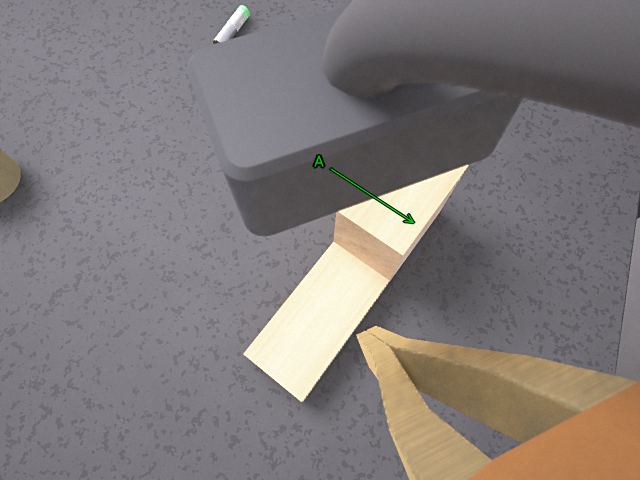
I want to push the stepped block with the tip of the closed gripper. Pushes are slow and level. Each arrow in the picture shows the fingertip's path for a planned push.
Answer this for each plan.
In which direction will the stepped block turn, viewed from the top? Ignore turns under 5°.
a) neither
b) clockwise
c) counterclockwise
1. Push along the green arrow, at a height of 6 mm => b
